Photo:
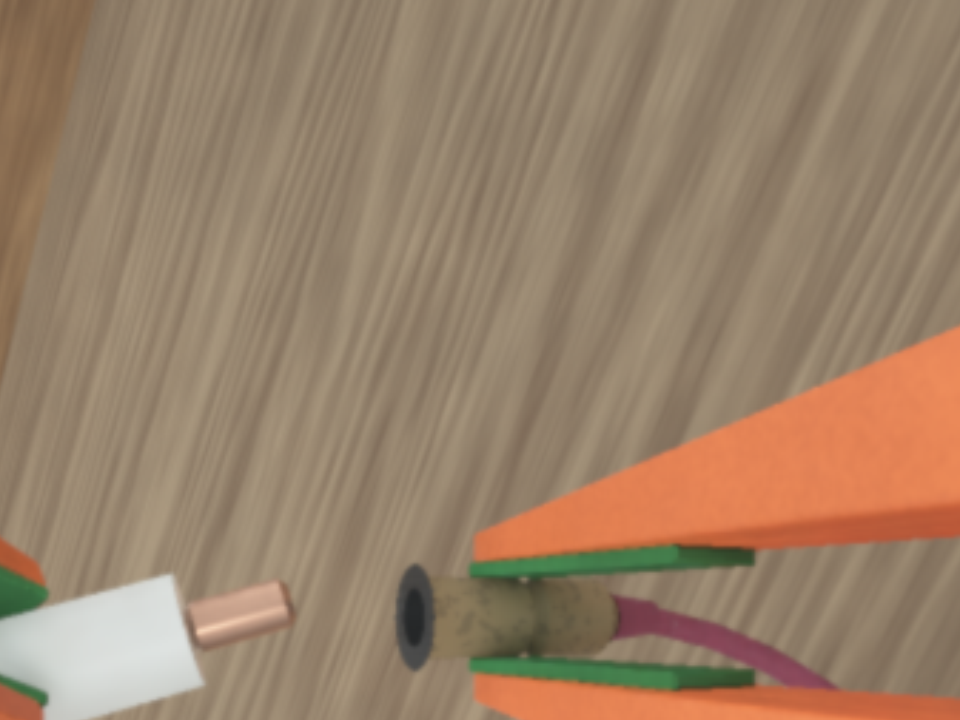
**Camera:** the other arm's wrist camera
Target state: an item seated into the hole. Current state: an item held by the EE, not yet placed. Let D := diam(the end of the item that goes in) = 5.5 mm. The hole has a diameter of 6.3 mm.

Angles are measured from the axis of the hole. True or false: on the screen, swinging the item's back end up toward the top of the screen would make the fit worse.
False
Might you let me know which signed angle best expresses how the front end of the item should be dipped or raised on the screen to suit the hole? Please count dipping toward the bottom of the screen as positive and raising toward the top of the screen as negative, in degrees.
+16°
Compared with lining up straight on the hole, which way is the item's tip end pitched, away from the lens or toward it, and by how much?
Toward the lens, 13°
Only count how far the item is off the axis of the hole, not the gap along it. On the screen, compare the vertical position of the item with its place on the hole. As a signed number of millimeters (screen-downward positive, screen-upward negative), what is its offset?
-1.7 mm
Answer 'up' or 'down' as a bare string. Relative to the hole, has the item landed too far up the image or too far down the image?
up
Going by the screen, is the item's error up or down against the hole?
The error is up on the screen.
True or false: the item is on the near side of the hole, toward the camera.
False
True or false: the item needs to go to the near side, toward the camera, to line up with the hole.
True
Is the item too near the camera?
No
